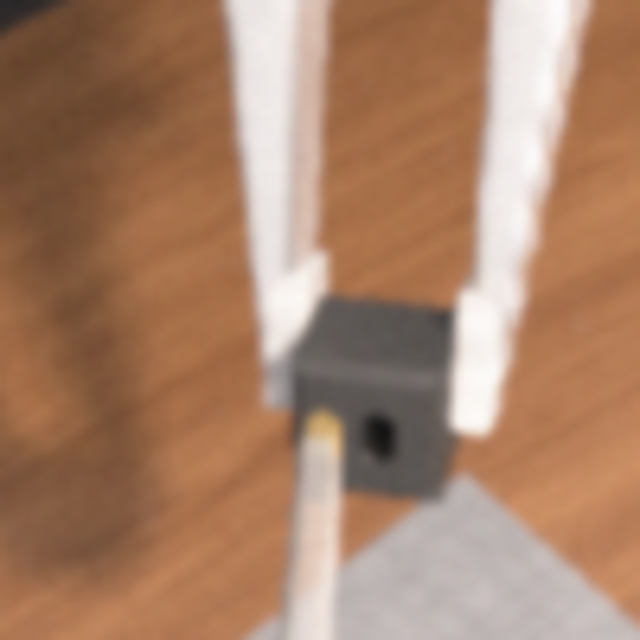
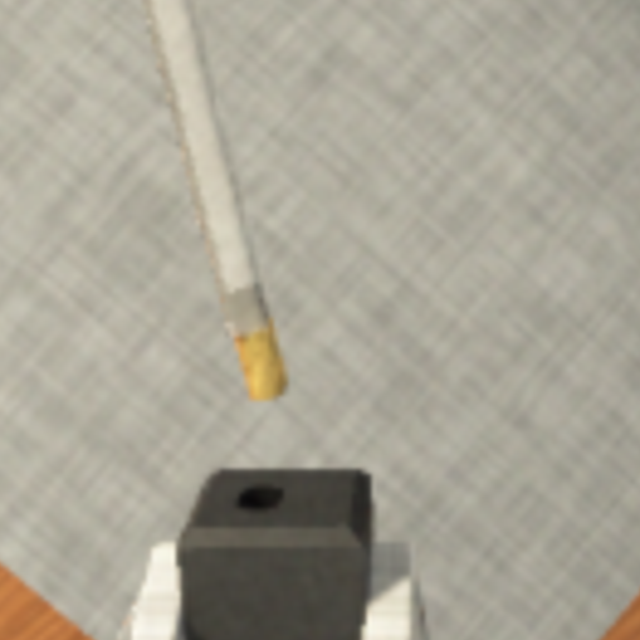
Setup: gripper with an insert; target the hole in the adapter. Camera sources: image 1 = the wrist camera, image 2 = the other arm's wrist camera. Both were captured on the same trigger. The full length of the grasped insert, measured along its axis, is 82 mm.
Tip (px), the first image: [323, 436]
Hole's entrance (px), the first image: [379, 438]
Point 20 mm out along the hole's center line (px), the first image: [349, 520]
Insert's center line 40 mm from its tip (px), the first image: [305, 615]
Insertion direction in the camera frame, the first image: [0.17, -0.68, 0.71]
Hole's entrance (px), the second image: [260, 497]
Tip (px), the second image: [269, 389]
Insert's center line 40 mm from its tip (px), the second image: [181, 46]
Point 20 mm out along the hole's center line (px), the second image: [250, 347]
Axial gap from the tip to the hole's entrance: 18.4 mm
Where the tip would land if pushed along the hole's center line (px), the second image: [278, 536]
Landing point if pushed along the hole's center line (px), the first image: [353, 364]

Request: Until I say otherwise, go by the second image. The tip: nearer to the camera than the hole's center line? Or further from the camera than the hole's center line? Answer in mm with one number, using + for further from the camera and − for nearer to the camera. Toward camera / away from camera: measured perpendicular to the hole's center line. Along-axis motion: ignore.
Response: -12.9

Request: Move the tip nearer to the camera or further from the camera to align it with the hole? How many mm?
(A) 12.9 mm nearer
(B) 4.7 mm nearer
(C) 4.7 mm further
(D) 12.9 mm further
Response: D

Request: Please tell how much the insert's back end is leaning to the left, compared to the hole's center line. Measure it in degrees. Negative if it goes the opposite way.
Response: 10.9

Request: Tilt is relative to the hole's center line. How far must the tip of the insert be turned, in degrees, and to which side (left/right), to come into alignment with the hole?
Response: 10.9 degrees, left

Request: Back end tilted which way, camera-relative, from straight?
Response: Toward the camera.

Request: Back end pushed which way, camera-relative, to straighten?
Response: Away from the camera.

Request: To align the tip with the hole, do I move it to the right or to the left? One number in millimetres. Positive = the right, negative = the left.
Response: -2.0

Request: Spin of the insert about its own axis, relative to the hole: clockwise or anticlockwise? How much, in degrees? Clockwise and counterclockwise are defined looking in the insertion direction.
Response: Hard to tell from this view: probably between 20.0° clockwise and 15.0° anticlockwise. A closer look or another angle would help.
